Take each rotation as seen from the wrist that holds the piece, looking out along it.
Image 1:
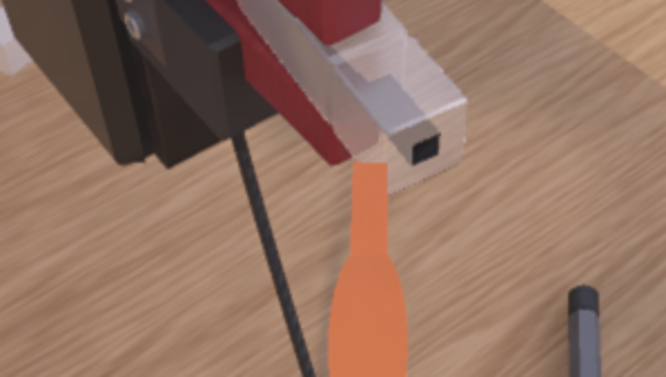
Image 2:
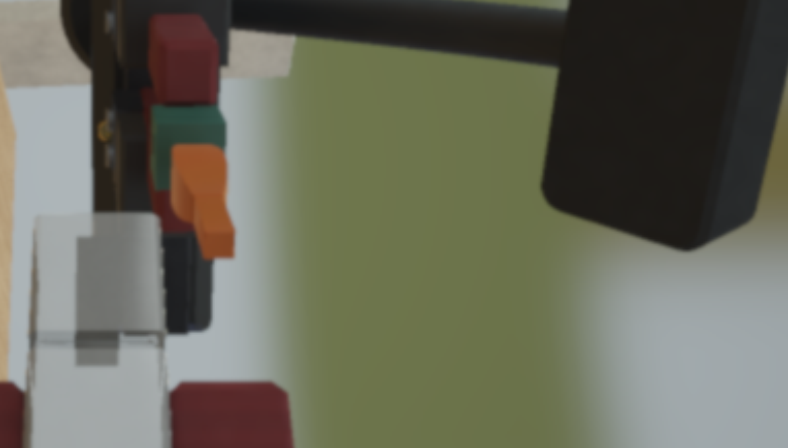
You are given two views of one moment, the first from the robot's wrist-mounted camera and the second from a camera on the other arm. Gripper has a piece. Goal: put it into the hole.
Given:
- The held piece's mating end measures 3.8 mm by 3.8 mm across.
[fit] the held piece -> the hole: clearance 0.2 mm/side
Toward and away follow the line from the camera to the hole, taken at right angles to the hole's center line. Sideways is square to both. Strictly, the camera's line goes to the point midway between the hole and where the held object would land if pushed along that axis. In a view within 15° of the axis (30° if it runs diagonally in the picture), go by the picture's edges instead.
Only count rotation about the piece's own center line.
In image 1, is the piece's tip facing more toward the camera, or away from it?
away

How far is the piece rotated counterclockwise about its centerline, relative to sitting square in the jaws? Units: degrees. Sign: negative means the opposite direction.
0
